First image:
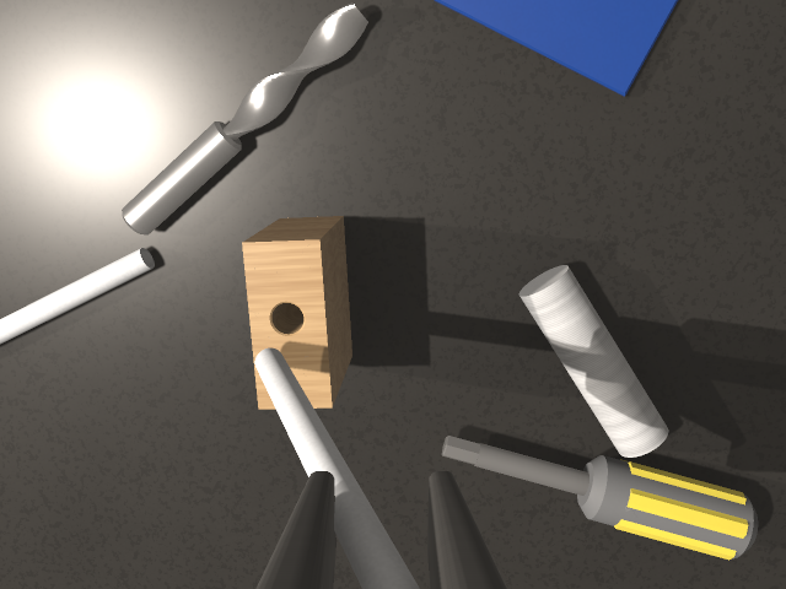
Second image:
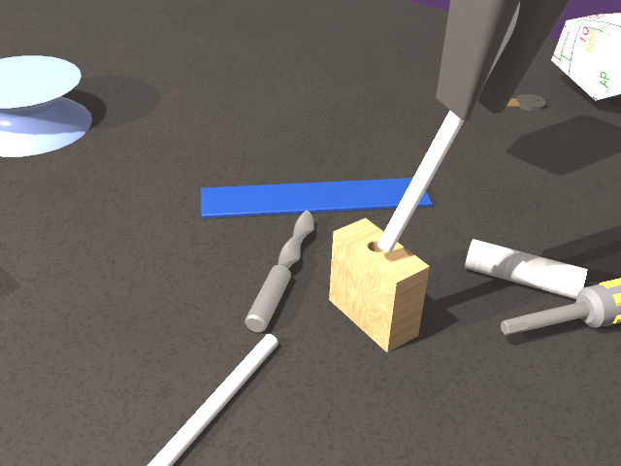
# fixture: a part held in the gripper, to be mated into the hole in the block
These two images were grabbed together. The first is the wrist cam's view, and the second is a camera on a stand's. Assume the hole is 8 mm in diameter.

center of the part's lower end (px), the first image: (269, 361)
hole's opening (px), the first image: (287, 319)
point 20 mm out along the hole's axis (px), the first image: (268, 343)
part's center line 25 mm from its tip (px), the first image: (292, 405)
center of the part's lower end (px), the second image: (384, 247)
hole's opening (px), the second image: (377, 246)
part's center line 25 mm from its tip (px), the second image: (411, 198)
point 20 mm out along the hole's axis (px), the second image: (381, 208)
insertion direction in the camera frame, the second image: [-0.03, 0.81, 0.59]
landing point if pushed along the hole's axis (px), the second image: (383, 259)
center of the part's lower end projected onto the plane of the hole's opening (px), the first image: (275, 353)
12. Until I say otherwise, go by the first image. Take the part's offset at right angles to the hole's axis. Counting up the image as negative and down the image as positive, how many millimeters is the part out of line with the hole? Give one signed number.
+9 mm
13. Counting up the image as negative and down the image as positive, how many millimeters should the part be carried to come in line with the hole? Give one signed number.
-9 mm
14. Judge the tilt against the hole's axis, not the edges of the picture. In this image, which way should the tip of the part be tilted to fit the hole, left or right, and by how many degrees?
Right, 24.2 degrees
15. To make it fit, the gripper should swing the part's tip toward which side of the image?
Right
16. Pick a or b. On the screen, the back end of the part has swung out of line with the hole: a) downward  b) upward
a
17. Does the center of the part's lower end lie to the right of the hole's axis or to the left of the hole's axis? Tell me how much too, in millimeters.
left, 3 mm
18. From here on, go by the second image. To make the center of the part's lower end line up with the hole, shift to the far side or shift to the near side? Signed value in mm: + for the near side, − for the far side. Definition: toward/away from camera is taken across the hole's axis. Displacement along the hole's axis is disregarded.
-9
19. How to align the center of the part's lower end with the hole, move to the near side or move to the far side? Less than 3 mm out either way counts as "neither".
far side
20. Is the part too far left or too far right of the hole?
right
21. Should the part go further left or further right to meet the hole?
left
